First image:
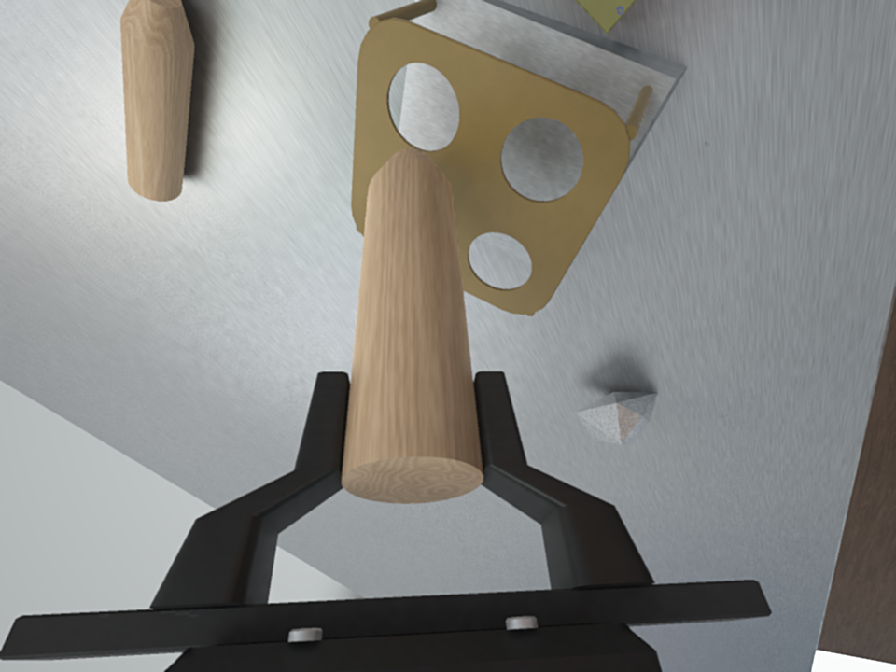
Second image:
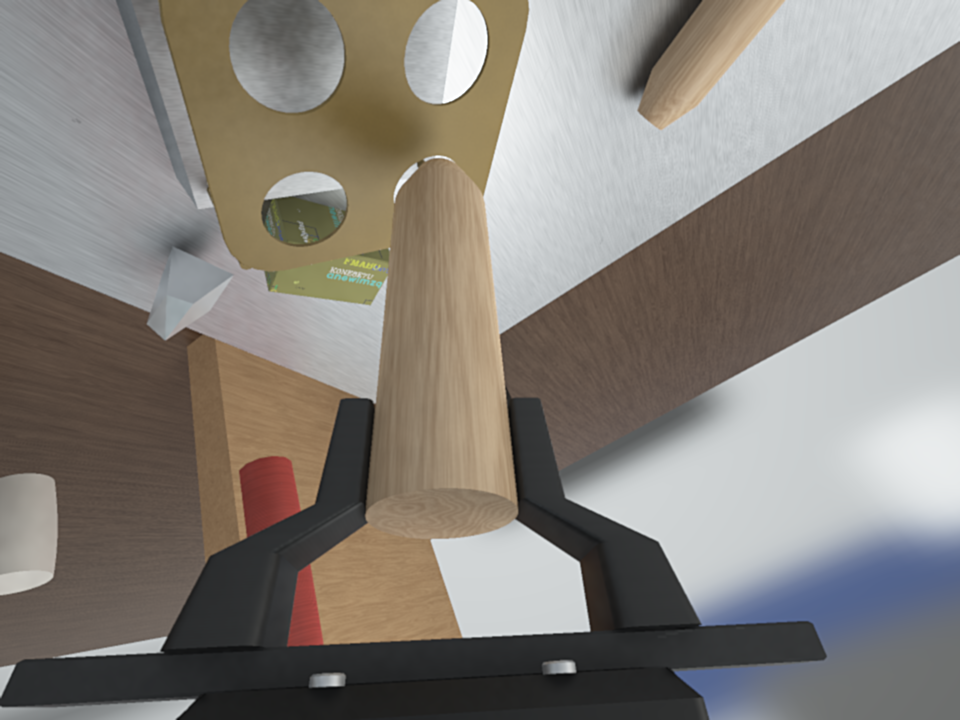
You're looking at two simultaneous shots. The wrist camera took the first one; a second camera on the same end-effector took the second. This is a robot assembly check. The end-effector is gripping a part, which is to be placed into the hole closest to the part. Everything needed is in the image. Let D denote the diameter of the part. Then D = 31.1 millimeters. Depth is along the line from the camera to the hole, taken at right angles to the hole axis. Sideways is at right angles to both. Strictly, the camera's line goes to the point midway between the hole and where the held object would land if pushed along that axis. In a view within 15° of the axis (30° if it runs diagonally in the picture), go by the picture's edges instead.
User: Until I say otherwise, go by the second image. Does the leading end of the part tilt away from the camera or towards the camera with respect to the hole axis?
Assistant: Away
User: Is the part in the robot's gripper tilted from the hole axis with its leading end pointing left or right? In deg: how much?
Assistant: Right, 21 deg
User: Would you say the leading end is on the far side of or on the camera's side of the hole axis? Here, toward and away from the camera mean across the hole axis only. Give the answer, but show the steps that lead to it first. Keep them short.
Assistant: The second image: leading end at [439, 180], hole at [428, 192]
The first image: leading end at [410, 169], hole at [422, 110]
Let g be the gap along the axis, d the offset away from the second image's camera, and s the offset to the right in the second image
s ≈ 6.1 mm
In the second image it looks -0.4 mm out along the axis: 0.71 g + 0.7 d - 0.01 s = -0.4
In the first image it looks 14.8 mm across the axis (down is positive): -0.99 d - 0.13 s = 14.8
Solving: g = 15.1 mm, d = -15.8 mm
=> Camera's side
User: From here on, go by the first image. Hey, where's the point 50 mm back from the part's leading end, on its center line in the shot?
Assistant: [411, 257]
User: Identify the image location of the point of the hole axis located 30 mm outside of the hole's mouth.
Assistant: [382, 138]
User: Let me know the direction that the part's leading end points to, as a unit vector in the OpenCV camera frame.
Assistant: [-0.05, -0.81, 0.59]
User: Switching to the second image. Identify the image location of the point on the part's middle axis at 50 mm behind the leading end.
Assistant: [440, 274]
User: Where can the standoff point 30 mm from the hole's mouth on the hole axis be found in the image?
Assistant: [465, 238]
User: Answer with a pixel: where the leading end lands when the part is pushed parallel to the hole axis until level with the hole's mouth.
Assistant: [420, 157]
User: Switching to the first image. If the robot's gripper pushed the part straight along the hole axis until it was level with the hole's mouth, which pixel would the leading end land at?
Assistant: [427, 155]
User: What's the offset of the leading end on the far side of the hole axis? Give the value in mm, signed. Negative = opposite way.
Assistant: +9.0
